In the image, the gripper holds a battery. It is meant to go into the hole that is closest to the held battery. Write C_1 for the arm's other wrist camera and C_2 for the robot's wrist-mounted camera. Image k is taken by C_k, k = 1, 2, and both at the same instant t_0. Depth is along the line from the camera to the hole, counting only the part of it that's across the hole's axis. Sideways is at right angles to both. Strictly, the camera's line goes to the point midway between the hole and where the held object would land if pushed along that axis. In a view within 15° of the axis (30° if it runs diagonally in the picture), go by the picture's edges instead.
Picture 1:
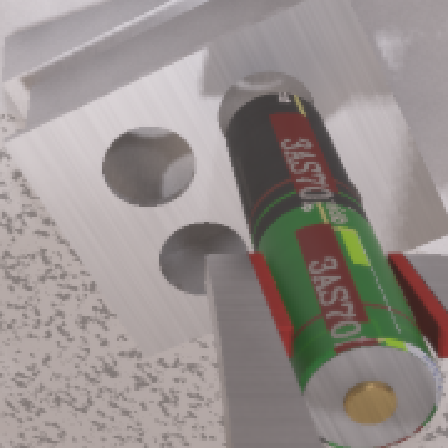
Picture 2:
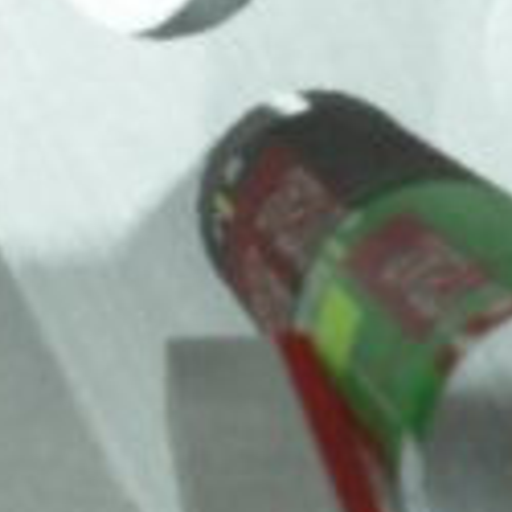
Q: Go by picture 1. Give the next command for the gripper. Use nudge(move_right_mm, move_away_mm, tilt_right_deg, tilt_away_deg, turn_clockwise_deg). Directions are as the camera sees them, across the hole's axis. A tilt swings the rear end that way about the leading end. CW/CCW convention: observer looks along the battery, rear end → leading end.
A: nudge(-0.2, -0.1, 0, 1, 0)
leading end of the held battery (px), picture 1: [274, 135]
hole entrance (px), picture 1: [266, 114]
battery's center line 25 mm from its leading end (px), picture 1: [302, 212]
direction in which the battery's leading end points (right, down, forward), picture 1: [0.00, -0.39, 0.92]
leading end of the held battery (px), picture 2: [333, 226]
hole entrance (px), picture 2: [317, 209]
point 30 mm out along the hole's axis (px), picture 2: [401, 283]
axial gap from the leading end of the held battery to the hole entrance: 8 mm
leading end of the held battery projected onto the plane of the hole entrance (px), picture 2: [314, 209]
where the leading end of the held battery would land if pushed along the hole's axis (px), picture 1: [267, 114]
